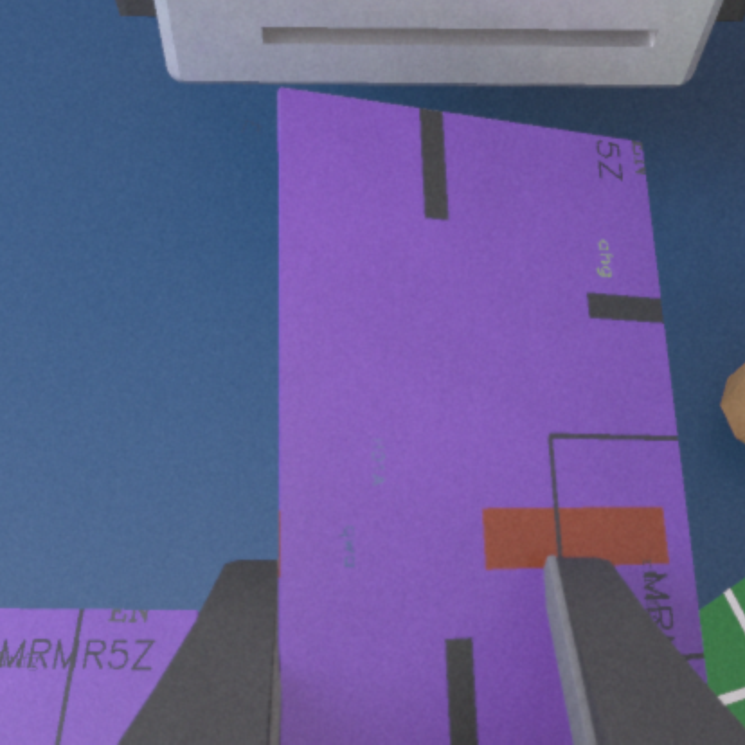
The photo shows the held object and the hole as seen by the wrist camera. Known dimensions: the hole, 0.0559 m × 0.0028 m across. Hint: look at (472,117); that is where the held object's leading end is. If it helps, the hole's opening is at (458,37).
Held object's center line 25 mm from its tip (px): (484,294)
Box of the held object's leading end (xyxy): [289, 87, 633, 142]
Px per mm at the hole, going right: 7.2
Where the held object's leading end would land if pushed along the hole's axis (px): (464,56)
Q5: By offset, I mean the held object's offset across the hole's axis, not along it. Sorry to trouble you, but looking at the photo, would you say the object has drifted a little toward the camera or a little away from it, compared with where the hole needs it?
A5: away
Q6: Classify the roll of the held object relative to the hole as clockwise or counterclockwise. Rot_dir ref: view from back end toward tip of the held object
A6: Clockwise
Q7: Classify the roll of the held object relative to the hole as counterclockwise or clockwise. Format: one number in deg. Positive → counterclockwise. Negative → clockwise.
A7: -18.2
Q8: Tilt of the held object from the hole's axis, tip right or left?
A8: Right
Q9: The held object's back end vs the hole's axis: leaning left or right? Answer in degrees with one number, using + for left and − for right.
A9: 3.3
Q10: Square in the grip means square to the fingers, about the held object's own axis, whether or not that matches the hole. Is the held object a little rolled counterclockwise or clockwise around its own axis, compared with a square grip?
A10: Clockwise
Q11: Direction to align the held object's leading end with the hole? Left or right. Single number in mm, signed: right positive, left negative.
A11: -0.5
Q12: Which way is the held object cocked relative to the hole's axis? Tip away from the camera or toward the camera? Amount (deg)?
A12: 22.4° toward
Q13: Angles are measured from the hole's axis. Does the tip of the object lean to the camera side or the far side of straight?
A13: It leans to the camera side, by 22.4°.
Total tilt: 22.7°
